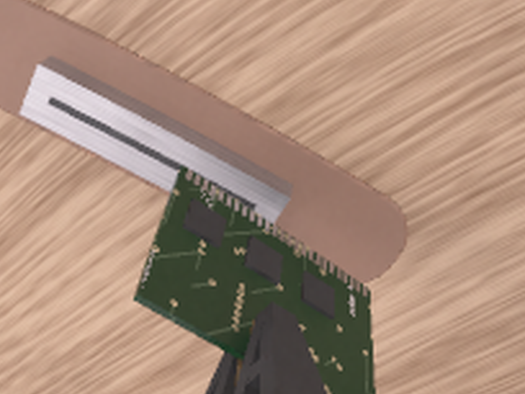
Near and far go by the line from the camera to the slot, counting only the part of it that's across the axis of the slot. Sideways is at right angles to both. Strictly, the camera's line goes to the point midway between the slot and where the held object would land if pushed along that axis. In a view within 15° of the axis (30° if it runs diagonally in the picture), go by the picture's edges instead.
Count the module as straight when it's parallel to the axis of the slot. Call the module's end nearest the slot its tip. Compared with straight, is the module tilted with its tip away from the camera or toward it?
It's tilted with its tip toward the camera.
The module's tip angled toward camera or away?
toward
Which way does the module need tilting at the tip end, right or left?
Right
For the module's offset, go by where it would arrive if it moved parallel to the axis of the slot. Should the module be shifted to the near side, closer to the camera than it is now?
Yes
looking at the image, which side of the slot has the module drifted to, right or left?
right
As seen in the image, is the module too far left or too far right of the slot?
Too far right
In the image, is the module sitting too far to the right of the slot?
Yes
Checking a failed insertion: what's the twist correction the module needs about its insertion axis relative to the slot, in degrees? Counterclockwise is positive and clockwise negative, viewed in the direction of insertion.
8°
